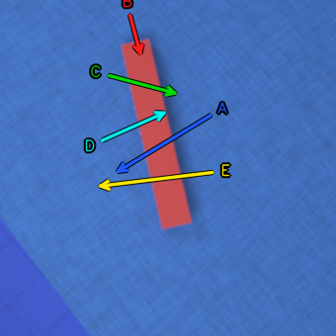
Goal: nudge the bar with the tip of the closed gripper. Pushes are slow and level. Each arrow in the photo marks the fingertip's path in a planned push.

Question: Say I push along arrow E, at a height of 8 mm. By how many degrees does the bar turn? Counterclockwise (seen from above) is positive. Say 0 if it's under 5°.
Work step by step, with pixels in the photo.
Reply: The push goes from (212, 172) to (100, 185).
In the photo, it goes mostly left.
The center of mass is at (155, 132).
The push's line passes below the center of mass.
Pushing left, below the center of mass, turns it clockwise.
Answer: -46
